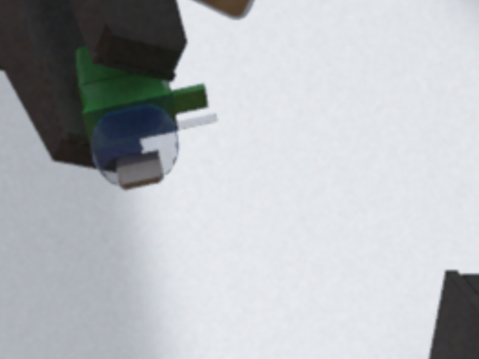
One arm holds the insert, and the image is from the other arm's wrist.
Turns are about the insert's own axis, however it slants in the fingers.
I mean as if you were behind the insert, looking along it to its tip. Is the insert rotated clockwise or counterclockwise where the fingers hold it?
Clockwise
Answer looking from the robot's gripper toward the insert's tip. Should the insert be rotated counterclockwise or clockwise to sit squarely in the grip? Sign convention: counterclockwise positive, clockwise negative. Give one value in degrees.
31.7
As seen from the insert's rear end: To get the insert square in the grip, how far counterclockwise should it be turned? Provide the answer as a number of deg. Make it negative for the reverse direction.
31.7
